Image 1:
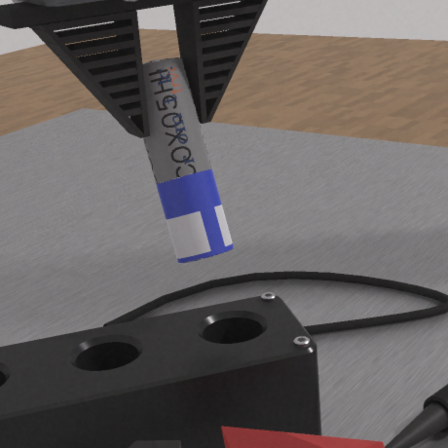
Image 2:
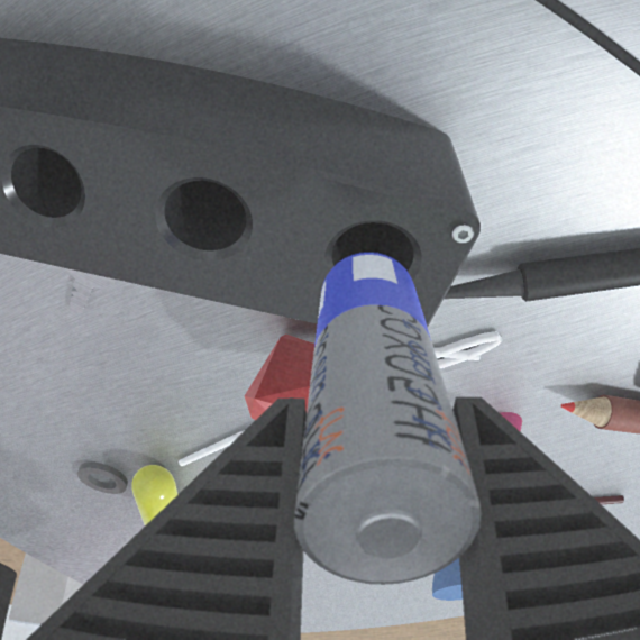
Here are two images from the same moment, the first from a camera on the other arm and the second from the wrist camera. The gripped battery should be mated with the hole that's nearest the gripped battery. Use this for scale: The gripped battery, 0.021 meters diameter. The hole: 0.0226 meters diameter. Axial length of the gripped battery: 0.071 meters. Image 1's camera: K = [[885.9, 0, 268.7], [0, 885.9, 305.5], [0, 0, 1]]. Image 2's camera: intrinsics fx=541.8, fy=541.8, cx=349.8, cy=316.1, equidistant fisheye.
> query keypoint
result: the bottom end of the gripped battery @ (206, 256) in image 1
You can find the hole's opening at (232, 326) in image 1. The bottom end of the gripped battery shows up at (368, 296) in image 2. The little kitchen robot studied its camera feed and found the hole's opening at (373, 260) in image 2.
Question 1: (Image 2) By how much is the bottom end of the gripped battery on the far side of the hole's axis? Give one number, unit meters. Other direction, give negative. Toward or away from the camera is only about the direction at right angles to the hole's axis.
-0.0102

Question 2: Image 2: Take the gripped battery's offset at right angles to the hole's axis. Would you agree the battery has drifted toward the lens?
Yes

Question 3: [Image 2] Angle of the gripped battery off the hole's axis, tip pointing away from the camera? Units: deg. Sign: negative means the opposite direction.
20.3

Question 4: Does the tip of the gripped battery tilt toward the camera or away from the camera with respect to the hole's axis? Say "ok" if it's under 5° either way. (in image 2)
away
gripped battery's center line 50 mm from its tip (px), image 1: (168, 121)
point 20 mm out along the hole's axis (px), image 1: (227, 277)
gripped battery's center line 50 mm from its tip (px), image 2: (379, 428)
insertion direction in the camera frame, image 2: [0.00, -0.70, 0.72]
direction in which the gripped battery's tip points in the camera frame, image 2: [0.00, -0.40, 0.92]
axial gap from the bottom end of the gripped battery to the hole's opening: 0.0258 m
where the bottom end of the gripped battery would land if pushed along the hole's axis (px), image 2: (365, 230)
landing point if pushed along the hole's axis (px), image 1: (213, 319)

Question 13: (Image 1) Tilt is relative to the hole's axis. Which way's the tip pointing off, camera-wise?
Toward the camera.

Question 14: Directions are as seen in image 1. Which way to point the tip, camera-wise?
Away from the camera.
